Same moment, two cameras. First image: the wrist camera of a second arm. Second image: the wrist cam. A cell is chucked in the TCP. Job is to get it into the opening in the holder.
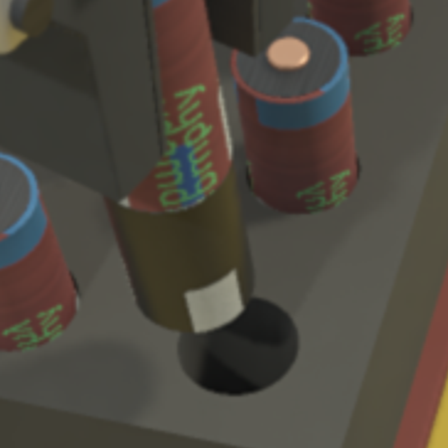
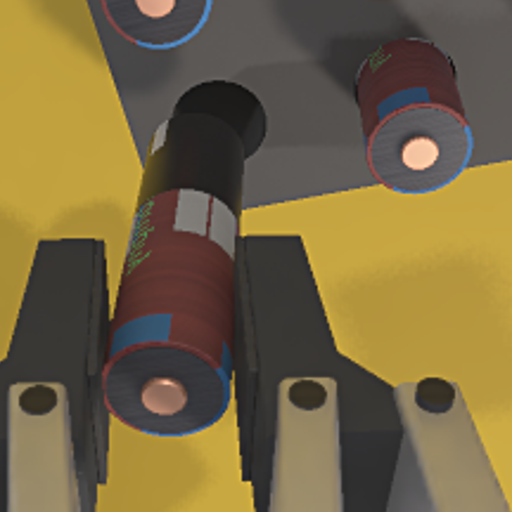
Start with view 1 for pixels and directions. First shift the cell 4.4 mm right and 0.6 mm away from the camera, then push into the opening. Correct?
Yes. It's already straight, so go ahead.

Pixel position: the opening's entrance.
(238, 344)

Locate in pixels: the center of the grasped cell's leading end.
(194, 284)

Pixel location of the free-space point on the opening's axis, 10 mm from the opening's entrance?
(230, 306)

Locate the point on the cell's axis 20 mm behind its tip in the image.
(171, 193)

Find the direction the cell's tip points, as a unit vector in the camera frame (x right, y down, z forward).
[0.02, 0.47, 0.88]

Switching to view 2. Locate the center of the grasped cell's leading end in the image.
(196, 155)

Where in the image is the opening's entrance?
(218, 124)

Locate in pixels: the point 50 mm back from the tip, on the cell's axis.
(173, 323)

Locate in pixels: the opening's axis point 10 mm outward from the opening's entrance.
(216, 149)

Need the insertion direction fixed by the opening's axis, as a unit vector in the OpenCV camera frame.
[0.09, -0.64, 0.76]

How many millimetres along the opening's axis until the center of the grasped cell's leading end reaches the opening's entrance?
17.8 mm

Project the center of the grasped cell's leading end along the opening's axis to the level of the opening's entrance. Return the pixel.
(202, 111)

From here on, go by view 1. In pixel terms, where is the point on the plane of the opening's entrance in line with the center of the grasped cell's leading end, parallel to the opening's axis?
(211, 353)
